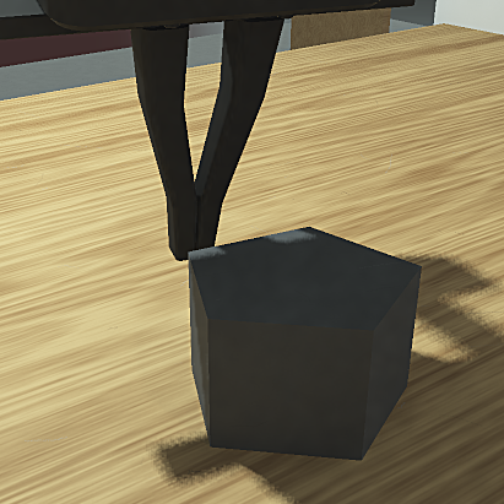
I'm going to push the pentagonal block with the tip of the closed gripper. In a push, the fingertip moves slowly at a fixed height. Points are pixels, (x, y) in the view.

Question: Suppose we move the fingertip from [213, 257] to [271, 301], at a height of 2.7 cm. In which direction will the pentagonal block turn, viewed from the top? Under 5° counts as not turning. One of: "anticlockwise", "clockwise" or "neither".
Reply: neither
